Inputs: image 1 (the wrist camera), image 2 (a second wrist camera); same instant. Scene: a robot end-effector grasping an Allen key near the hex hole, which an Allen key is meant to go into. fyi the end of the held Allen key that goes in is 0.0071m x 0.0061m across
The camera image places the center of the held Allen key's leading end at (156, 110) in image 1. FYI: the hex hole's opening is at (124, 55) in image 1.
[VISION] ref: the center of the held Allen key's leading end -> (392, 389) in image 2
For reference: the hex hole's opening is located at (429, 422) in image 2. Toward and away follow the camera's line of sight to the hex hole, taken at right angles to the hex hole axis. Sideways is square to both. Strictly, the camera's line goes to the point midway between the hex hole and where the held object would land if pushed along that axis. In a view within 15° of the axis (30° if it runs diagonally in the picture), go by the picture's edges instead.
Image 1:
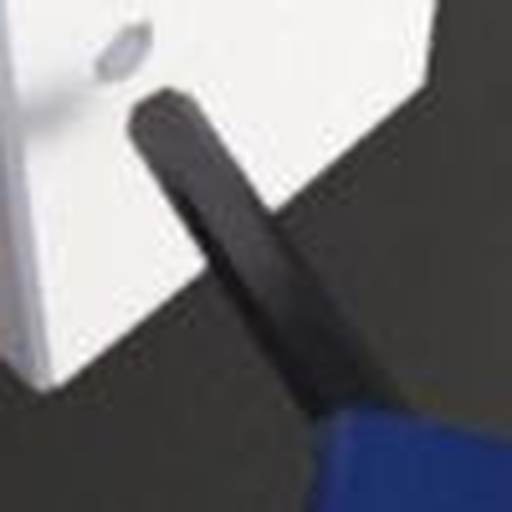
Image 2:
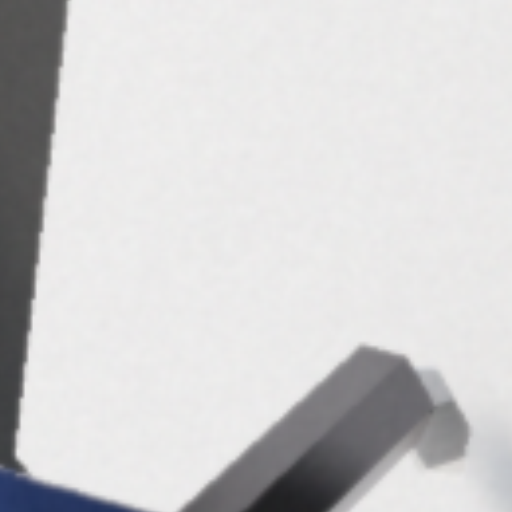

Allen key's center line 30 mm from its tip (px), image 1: (322, 360)
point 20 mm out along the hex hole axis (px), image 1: (291, 185)
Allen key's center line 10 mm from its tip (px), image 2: (314, 465)
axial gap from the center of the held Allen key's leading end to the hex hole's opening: 4.2 mm
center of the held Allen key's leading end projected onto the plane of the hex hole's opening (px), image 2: (439, 374)
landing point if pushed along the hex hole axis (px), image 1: (123, 84)
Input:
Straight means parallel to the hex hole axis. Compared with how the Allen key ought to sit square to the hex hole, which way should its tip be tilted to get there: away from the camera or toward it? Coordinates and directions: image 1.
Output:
Toward it
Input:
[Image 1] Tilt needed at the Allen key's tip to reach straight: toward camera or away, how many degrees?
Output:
Toward, 13°
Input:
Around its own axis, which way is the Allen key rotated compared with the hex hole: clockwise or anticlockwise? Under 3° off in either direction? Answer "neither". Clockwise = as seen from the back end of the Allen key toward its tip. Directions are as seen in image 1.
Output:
clockwise
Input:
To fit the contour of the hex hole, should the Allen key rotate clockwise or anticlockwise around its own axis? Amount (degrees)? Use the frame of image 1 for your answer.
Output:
anticlockwise, 16°
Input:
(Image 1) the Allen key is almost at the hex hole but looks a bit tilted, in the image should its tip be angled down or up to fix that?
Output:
its tip should be angled down.
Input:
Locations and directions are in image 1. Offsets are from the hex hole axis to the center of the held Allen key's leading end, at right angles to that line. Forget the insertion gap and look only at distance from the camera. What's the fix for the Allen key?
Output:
Move it toward the camera.
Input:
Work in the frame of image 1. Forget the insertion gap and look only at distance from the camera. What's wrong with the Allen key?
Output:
Too far from the camera.
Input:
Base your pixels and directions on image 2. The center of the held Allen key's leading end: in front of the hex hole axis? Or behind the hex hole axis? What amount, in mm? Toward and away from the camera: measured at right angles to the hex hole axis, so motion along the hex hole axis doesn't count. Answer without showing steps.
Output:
in front, 2.8 mm
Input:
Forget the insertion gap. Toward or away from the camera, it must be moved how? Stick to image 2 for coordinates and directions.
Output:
Away from the camera
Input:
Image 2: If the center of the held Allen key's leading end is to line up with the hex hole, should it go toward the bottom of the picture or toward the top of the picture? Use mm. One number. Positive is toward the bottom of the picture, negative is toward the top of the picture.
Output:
2.6
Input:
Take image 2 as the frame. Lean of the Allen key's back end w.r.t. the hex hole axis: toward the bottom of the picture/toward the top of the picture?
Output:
down
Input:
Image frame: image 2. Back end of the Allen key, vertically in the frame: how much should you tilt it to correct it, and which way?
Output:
16°, up
